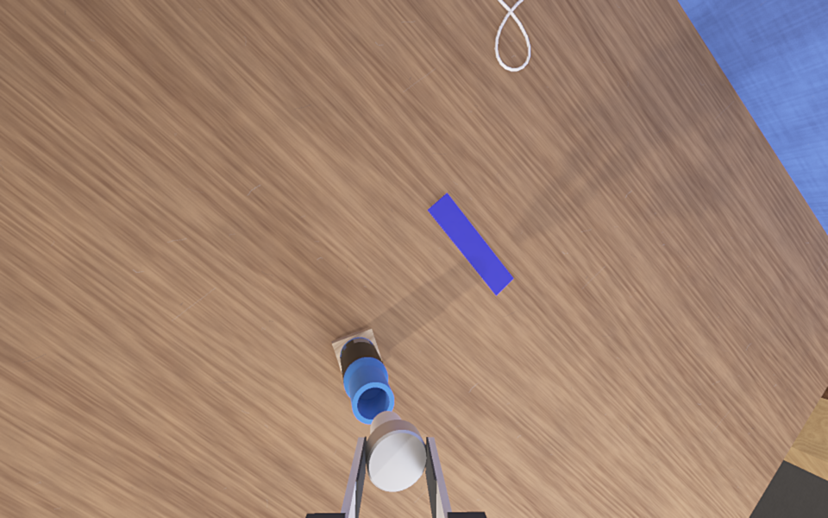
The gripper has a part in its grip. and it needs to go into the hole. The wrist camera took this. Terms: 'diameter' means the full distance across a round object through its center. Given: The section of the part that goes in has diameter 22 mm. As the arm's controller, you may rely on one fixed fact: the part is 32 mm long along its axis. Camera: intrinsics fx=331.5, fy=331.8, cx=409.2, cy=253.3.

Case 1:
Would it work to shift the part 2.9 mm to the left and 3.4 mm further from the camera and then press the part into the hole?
Yes. It's already straight, so go ahead.
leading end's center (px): [386, 426]
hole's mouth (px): [373, 403]
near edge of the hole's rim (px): [368, 388]
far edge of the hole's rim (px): [378, 418]
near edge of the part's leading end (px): [381, 412]
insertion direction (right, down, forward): [-0.25, -0.03, 0.97]
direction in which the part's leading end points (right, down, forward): [-0.25, -0.03, 0.97]
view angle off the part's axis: 31°
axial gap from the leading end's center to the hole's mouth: 38.3 mm
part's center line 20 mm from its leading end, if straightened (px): [393, 447]
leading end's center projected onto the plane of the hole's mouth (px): [376, 397]
